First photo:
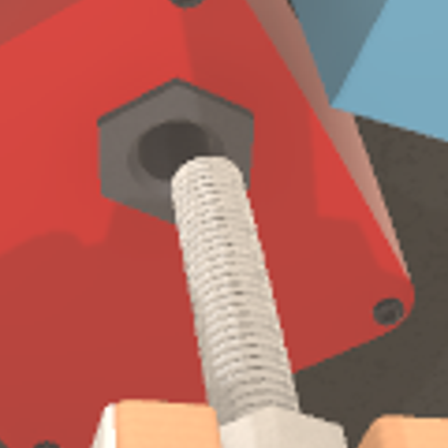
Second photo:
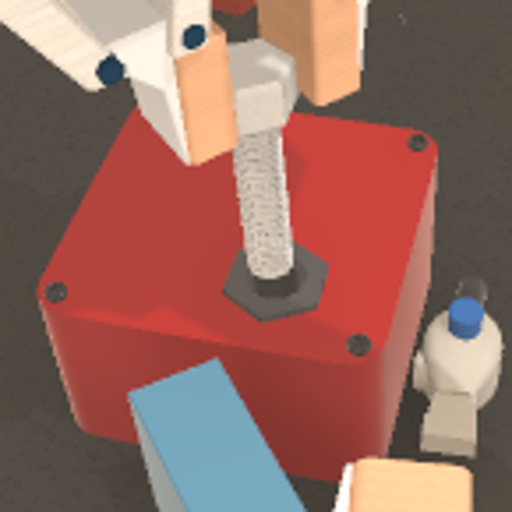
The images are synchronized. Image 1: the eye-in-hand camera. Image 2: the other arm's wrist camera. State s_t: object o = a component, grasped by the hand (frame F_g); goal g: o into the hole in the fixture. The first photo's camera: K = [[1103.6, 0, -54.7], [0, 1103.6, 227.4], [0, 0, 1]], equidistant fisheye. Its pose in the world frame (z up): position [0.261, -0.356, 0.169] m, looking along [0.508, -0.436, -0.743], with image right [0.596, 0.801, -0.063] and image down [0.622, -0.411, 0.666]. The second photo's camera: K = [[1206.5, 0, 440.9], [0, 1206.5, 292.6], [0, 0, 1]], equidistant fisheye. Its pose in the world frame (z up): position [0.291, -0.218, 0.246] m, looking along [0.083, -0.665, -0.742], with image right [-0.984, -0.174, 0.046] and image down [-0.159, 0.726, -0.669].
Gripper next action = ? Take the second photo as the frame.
Shift the component 0.08 cm right and 0.38 cm farther from the camera. Then guide it straight in.
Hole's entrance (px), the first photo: (176, 158)
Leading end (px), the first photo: (206, 183)
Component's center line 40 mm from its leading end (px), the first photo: (256, 423)
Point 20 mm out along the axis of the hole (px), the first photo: (191, 256)
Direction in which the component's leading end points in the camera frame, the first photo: [0.03, -0.67, 0.74]
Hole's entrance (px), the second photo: (276, 276)
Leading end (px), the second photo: (271, 263)
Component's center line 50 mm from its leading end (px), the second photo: (250, 82)
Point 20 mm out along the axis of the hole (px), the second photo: (270, 212)
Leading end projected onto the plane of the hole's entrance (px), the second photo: (273, 289)
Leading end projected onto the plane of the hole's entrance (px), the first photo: (199, 144)
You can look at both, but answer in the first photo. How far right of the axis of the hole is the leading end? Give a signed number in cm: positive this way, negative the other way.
+0.35
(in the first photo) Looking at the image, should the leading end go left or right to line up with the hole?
Left
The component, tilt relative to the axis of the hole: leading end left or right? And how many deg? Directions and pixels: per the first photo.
Left, 2 degrees
